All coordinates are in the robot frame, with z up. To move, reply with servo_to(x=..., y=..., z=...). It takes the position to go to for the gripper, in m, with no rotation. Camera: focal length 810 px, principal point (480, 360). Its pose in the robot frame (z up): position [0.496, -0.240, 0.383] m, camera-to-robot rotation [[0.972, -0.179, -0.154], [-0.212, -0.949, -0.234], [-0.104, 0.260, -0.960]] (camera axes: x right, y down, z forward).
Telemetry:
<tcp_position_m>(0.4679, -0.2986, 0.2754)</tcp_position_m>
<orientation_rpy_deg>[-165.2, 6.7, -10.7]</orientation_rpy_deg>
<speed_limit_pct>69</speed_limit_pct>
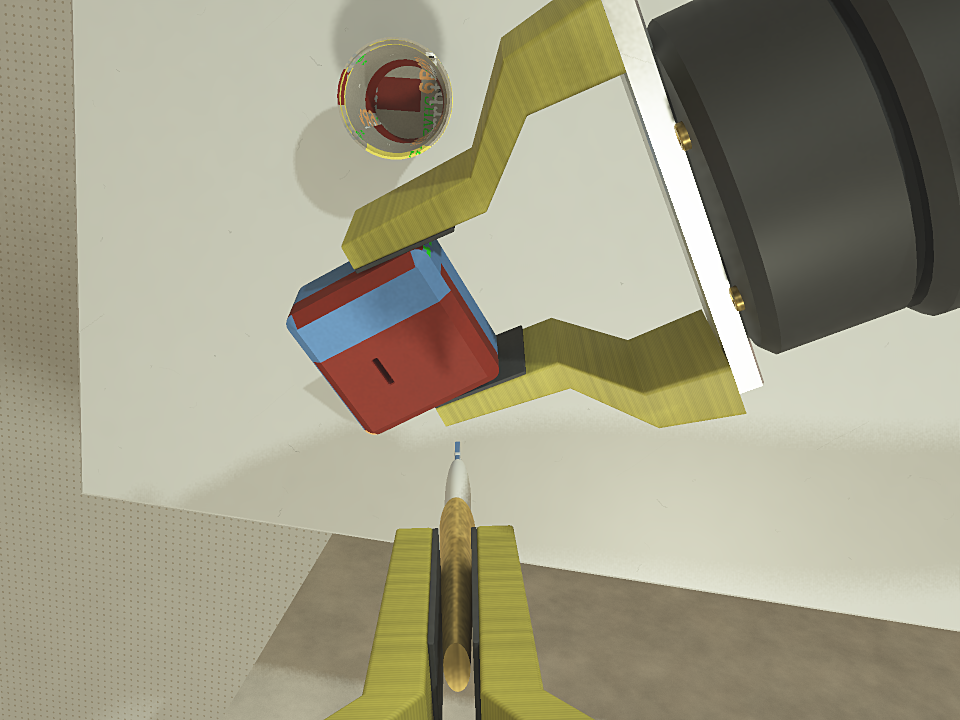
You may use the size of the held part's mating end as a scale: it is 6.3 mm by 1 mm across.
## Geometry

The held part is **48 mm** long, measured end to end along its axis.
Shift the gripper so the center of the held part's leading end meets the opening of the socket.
servo_to(x=0.4537, y=-0.2839, z=0.2609)
